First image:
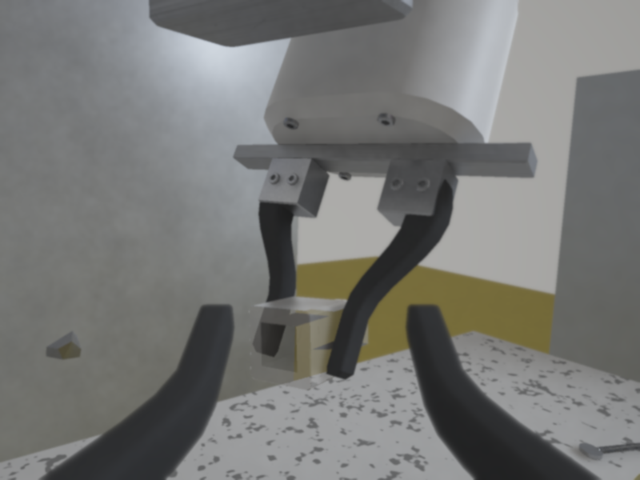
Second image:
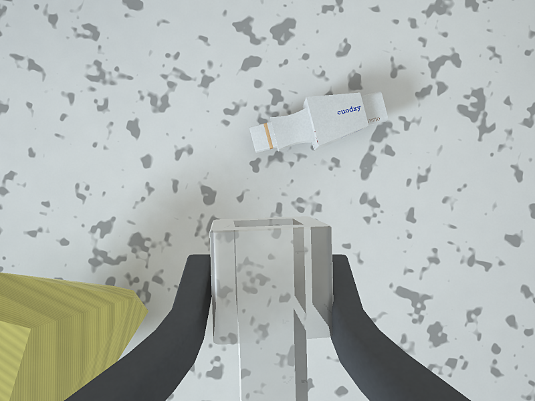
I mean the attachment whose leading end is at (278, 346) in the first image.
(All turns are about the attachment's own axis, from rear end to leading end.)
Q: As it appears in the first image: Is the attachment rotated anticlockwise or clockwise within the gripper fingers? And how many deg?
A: 6 degrees anticlockwise
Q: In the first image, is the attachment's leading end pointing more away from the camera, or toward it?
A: toward
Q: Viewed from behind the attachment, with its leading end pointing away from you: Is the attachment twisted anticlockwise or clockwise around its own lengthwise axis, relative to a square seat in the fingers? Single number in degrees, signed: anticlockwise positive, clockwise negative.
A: -6
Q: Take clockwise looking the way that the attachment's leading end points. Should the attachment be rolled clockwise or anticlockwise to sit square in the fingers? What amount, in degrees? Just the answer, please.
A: 6 degrees anticlockwise
